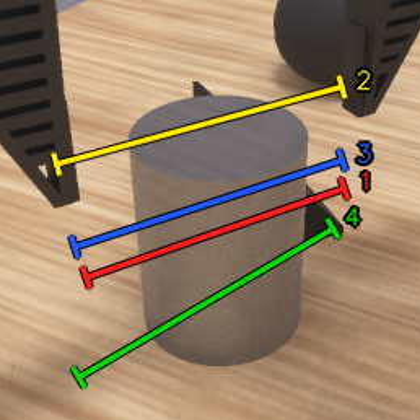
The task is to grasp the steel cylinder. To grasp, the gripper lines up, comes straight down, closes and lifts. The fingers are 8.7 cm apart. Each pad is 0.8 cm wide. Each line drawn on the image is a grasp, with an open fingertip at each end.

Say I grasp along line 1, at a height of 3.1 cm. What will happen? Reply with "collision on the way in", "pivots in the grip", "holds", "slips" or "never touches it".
holds
